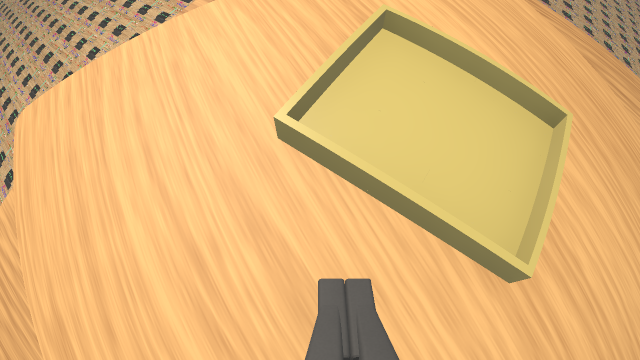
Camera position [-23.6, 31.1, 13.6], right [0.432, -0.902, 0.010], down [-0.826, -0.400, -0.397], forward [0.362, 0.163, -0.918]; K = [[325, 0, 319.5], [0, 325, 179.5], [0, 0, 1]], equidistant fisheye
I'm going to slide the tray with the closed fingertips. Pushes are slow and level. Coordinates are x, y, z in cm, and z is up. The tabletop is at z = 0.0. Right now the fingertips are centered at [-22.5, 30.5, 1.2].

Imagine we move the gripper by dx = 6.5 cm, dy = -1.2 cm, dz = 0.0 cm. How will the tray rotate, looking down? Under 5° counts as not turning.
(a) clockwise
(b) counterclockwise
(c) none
c
